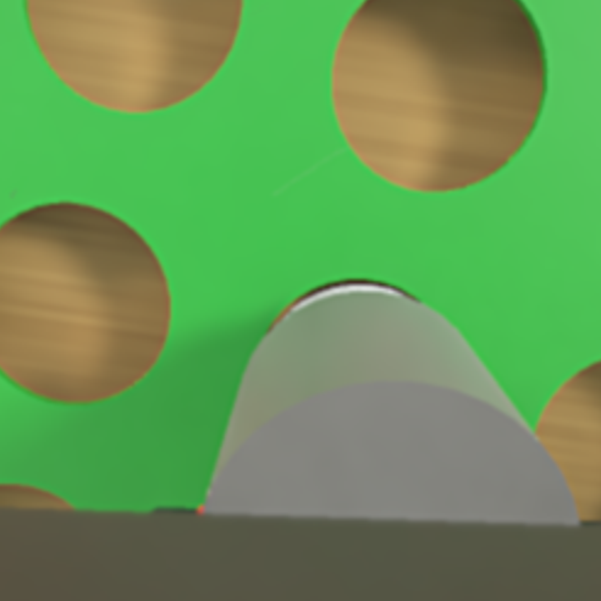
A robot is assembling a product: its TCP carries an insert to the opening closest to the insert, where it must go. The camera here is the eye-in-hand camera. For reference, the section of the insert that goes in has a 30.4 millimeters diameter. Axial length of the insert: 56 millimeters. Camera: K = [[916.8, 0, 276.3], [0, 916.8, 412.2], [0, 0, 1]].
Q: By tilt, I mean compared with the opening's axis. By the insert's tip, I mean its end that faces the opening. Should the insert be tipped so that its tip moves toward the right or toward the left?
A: Its tip should move toward the left.

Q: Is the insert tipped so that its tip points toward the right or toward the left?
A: Its tip points toward the right.

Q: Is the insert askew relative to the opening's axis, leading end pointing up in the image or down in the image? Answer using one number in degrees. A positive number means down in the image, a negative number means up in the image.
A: -6

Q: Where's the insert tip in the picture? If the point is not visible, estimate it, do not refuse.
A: (356, 382)

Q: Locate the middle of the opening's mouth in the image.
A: (354, 379)

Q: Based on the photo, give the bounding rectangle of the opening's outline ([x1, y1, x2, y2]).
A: [255, 279, 454, 474]

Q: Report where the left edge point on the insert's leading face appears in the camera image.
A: (262, 381)

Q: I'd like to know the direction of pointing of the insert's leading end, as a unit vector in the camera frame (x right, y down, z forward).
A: [0.03, -0.33, 0.94]

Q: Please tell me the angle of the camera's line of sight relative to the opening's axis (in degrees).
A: 12

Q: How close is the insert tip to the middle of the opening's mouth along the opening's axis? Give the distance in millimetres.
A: Hard to tell when looking along the axis: probably 0 to 13 mm. A side view would settle it.

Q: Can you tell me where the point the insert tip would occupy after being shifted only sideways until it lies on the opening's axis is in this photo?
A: (355, 381)

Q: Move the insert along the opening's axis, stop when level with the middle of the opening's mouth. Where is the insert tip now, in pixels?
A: (355, 380)

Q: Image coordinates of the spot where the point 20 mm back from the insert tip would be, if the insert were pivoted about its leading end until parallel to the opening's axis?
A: (369, 413)
